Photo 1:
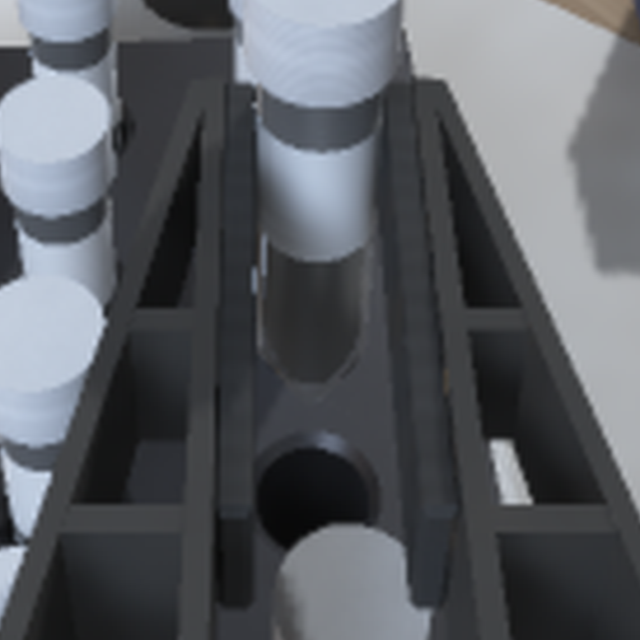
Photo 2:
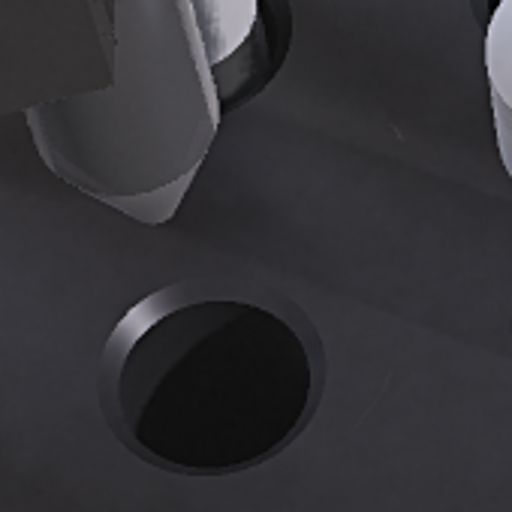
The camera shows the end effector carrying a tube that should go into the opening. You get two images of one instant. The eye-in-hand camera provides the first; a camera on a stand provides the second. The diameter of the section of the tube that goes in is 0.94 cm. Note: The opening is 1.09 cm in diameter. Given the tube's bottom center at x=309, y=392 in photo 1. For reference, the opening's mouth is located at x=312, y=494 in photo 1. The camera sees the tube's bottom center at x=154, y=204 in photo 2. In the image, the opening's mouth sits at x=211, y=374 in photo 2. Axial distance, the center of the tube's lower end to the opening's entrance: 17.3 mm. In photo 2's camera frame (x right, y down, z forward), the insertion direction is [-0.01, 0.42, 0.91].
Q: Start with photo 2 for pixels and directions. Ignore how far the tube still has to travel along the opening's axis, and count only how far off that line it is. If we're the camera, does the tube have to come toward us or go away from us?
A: toward us
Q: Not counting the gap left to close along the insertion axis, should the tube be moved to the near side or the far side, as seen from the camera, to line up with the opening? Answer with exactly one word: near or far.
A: near
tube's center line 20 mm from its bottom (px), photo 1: x=314, y=247
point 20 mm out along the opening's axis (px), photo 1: x=317, y=371
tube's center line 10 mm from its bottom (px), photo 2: x=120, y=99
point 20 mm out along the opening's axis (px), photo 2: x=152, y=188
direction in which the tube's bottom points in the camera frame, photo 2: [-0.01, 0.42, 0.91]
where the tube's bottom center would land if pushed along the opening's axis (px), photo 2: x=205, y=365
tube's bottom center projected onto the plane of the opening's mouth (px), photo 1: x=306, y=498
